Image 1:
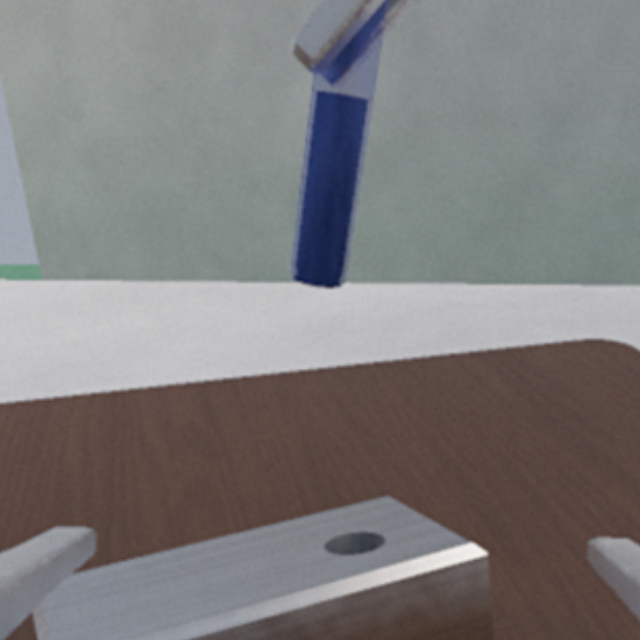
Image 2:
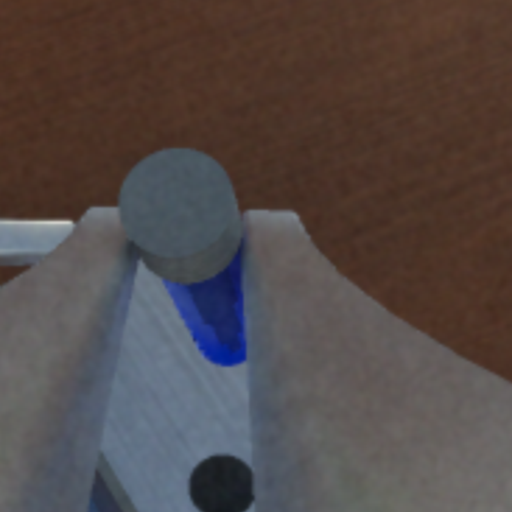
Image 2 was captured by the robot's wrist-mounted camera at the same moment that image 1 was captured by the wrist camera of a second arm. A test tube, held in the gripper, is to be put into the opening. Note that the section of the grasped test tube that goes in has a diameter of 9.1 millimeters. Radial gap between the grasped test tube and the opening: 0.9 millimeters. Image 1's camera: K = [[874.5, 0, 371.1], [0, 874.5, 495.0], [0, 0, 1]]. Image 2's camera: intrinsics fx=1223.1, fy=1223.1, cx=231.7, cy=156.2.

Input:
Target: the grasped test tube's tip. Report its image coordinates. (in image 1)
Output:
(317,281)
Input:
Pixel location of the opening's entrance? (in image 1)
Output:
(354,543)
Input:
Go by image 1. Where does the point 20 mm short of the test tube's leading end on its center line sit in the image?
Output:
(335,149)
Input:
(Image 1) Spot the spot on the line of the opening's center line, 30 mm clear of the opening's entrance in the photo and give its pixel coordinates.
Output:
(334,375)
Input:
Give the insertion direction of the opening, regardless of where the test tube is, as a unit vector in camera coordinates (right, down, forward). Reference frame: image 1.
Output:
[0.11, 0.94, 0.31]
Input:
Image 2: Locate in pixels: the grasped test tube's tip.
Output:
(229,333)
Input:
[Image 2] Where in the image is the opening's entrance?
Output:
(222,486)
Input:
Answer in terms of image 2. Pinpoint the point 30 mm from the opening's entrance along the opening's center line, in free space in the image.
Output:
(226,396)
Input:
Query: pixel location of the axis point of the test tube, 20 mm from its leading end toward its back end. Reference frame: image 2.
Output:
(211,290)
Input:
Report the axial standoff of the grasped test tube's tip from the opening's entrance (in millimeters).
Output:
45.4
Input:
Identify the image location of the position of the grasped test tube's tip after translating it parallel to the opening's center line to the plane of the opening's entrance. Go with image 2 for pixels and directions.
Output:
(222,481)
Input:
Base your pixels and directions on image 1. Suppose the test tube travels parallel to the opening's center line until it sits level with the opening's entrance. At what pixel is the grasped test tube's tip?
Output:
(349,543)
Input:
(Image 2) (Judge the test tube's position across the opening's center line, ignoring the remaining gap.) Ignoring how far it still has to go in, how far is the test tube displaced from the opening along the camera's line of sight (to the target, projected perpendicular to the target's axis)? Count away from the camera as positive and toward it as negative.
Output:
+0.9 mm
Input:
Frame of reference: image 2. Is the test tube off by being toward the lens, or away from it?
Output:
Away from the lens, 0.9 mm.
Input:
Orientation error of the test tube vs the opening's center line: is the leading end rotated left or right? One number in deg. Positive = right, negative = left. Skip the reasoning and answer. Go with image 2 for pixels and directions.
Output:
6
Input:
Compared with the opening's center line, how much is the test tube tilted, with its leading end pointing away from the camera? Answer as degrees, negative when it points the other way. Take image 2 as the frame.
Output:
17
